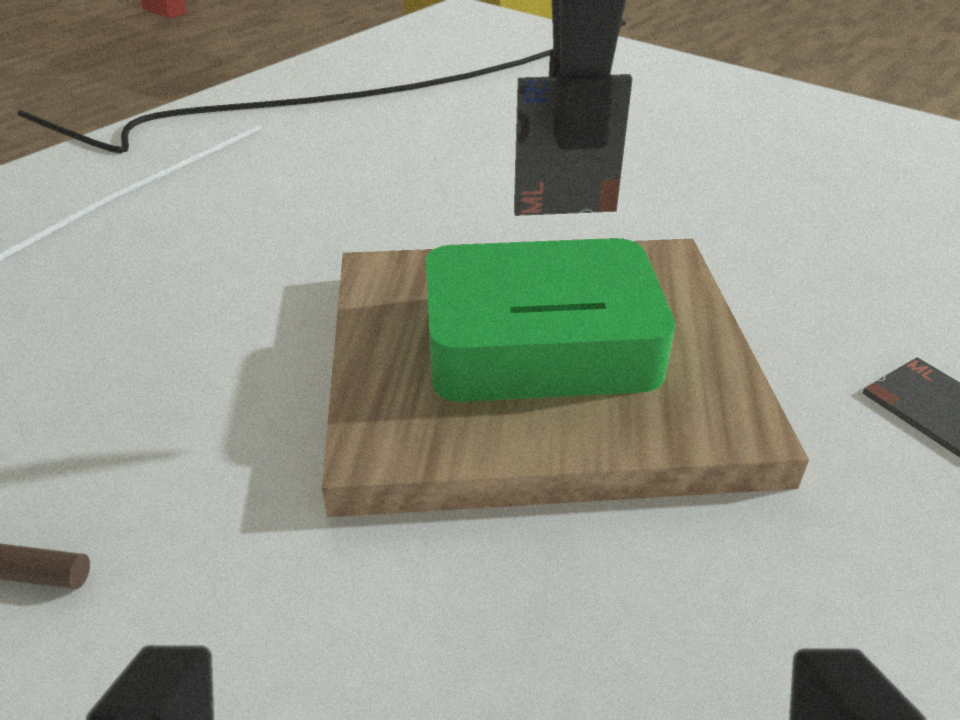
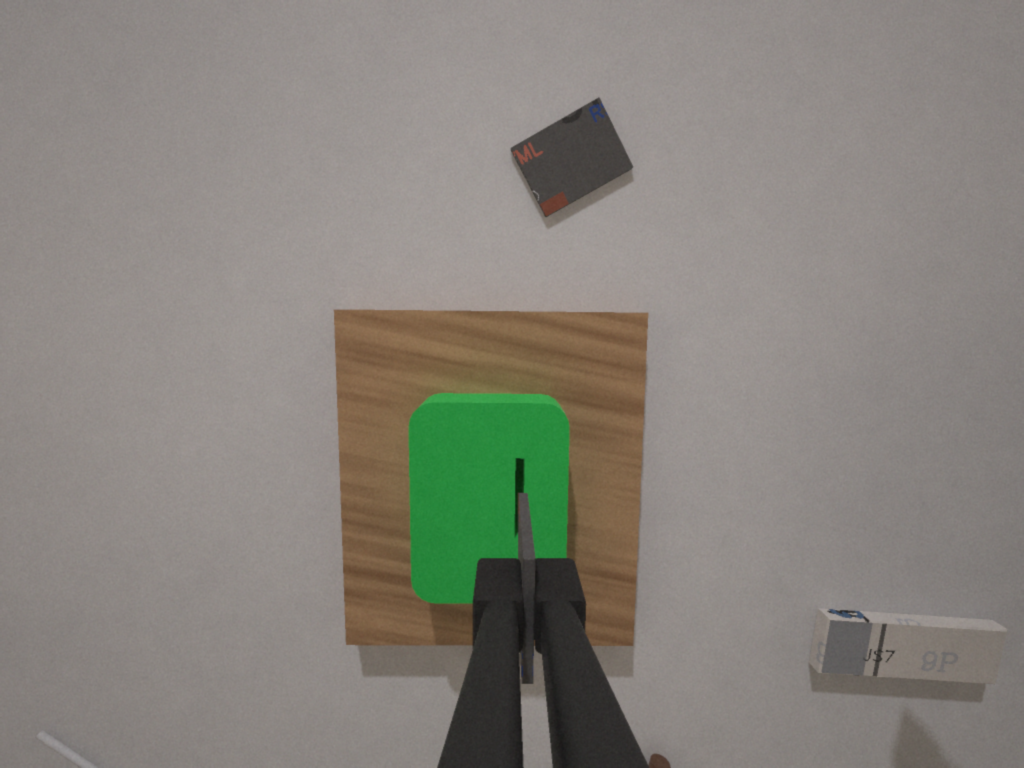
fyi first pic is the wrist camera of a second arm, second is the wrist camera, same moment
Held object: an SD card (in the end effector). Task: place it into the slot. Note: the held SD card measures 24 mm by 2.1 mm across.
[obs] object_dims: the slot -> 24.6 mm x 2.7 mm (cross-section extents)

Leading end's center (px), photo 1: (565, 211)
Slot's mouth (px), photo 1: (558, 307)
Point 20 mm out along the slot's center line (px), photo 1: (563, 240)
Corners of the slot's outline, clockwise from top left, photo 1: (509, 306), (604, 302), (606, 308), (510, 313)
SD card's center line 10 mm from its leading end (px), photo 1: (568, 173)
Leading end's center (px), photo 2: (522, 541)
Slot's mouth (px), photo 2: (519, 498)
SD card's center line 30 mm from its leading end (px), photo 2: (527, 615)
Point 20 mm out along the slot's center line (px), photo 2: (521, 527)
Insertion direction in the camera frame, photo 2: [-0.01, -0.13, 0.99]
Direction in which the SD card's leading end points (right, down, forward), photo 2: [-0.01, -0.13, 0.99]
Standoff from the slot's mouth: 27.9 mm
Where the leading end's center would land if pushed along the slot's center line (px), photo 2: (519, 499)
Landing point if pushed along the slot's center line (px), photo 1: (557, 307)

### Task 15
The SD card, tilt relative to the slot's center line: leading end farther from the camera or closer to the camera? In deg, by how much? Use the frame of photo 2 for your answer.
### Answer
0°
